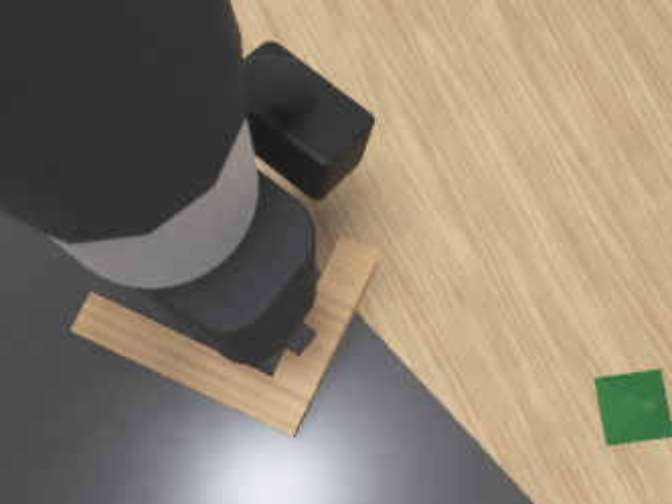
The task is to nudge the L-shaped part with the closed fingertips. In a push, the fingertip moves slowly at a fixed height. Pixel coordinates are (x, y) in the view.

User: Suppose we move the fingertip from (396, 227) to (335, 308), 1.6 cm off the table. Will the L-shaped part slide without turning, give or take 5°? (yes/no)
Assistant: no

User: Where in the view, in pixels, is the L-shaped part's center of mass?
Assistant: (247, 348)
